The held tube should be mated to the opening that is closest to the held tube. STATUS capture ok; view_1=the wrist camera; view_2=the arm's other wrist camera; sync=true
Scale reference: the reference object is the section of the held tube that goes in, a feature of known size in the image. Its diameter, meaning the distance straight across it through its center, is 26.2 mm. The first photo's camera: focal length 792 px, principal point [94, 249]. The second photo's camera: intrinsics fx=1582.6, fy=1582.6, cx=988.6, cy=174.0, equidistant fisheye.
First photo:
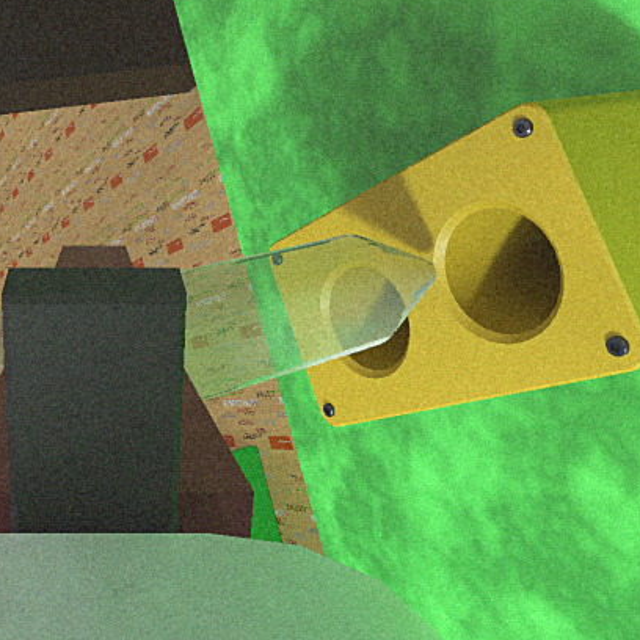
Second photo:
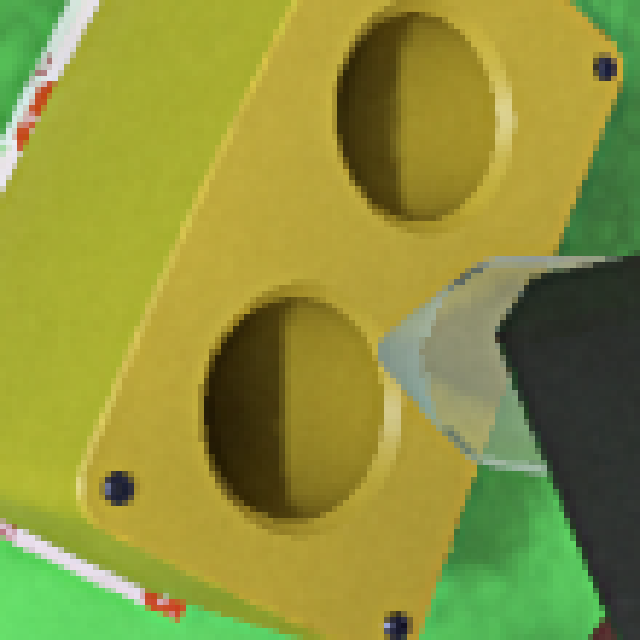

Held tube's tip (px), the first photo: [425, 271]
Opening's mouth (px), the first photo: [493, 272]
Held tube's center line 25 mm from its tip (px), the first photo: [351, 291]
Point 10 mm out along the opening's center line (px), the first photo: [464, 279]
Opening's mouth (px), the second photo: [305, 410]
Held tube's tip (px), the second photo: [398, 352]
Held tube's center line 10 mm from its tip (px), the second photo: [443, 356]
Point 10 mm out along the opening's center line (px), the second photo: [349, 415]
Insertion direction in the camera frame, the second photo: [-0.86, 0.04, 0.50]
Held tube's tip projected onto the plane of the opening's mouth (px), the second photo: [362, 350]
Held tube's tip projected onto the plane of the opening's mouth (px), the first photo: [447, 266]

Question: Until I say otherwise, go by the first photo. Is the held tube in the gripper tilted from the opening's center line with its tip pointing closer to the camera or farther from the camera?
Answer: Farther

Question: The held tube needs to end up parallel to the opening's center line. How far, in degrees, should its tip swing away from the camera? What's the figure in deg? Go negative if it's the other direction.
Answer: -2

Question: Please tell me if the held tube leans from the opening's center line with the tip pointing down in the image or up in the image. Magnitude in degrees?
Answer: 1 deg up

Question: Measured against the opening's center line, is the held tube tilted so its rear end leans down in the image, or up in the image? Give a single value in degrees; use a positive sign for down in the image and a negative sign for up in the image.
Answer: +1

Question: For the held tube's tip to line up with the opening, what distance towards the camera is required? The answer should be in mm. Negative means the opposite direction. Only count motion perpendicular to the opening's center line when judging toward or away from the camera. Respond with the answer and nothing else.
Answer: +12.0

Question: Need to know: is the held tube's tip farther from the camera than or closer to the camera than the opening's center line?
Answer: Farther

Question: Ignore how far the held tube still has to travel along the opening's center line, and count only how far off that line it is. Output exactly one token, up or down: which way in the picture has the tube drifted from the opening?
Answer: up
